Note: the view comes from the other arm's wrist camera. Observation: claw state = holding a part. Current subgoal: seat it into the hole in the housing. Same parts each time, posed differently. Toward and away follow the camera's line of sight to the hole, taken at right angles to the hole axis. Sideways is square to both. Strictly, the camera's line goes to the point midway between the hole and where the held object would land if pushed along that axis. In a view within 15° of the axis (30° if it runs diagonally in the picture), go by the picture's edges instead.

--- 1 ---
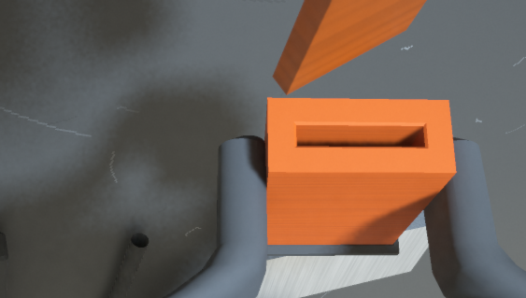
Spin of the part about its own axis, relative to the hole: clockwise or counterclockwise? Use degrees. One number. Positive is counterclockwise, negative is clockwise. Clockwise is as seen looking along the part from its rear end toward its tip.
35
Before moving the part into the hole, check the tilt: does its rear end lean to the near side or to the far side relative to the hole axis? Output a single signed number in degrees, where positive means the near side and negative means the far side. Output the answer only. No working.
-7
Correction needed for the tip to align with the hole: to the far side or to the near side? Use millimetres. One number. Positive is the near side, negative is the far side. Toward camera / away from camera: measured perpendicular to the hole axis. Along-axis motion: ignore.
-2

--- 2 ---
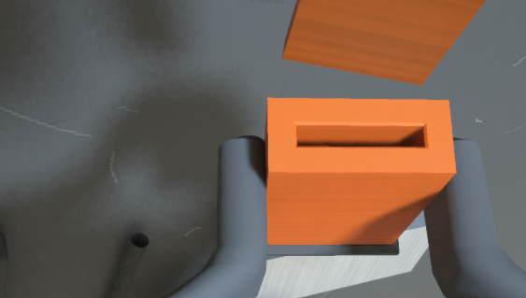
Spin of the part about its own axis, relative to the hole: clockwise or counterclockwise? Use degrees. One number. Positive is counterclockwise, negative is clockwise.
-8
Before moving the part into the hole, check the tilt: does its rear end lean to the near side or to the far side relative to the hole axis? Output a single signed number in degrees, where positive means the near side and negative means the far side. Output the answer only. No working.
-2
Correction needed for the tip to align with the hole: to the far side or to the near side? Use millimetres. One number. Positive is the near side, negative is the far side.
2

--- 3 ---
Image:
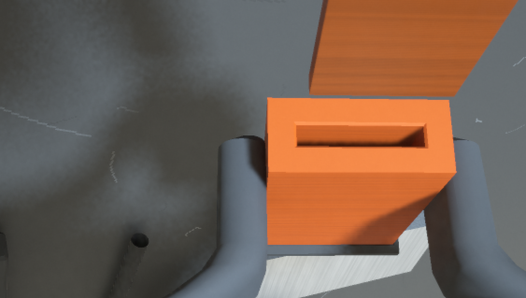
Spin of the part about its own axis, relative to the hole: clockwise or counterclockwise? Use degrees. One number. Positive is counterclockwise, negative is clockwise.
0
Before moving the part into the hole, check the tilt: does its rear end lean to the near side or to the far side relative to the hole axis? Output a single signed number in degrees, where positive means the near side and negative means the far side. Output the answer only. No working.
0
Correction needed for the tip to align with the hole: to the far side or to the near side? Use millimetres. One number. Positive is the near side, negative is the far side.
0

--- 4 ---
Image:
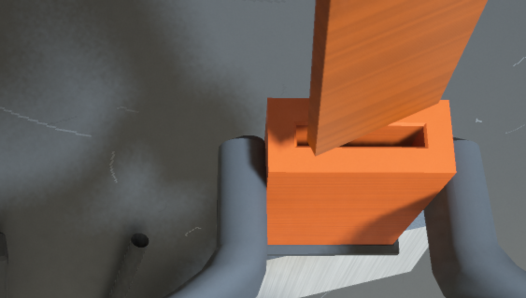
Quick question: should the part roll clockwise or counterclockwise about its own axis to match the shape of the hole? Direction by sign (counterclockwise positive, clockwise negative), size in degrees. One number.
-24
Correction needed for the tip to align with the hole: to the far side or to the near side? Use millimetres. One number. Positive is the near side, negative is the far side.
-2
